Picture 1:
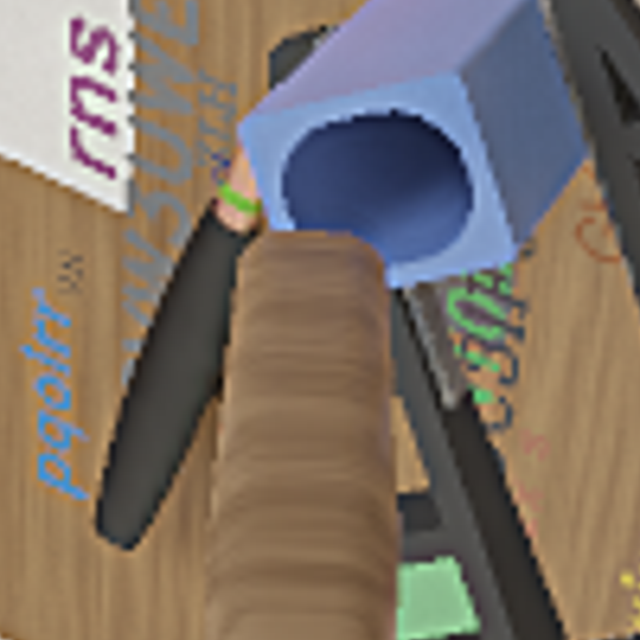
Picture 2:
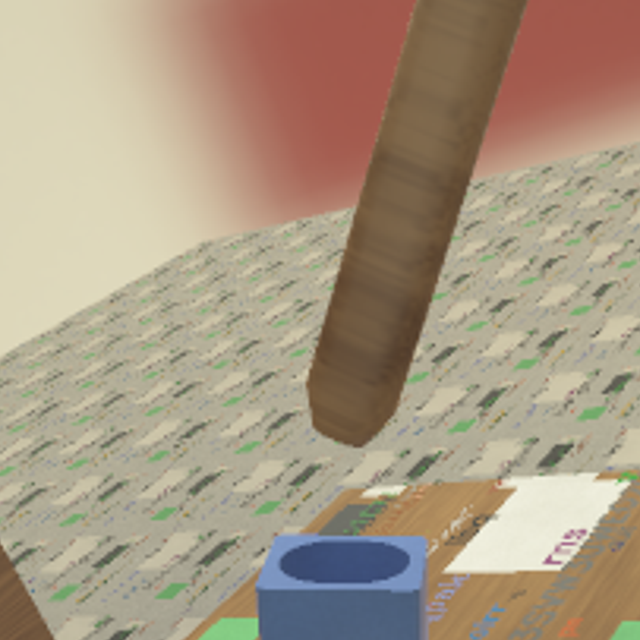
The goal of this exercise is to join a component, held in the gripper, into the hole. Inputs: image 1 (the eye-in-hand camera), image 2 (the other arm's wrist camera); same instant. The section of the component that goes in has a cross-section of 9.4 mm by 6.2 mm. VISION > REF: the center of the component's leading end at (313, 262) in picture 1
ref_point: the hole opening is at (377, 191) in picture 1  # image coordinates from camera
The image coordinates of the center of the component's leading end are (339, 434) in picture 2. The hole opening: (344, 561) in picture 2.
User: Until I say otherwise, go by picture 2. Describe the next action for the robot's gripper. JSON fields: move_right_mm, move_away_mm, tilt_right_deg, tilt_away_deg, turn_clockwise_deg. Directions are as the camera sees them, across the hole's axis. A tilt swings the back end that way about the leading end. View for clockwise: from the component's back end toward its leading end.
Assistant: {"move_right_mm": 0.0, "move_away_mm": 0.0, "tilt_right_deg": -18, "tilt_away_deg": 3, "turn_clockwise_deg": -21}
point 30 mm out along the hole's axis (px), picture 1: (229, 359)
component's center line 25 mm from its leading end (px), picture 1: (309, 387)
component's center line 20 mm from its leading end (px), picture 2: (398, 241)
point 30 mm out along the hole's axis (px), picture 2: (333, 270)
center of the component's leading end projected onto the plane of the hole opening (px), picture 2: (344, 561)
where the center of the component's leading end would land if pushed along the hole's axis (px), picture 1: (376, 191)
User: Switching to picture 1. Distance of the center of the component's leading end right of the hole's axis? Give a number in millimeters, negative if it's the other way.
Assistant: 0.0
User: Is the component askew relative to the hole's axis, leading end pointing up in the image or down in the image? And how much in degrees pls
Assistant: 4 degrees down
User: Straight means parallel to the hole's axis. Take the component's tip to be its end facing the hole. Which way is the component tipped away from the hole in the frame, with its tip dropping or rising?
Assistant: dropping
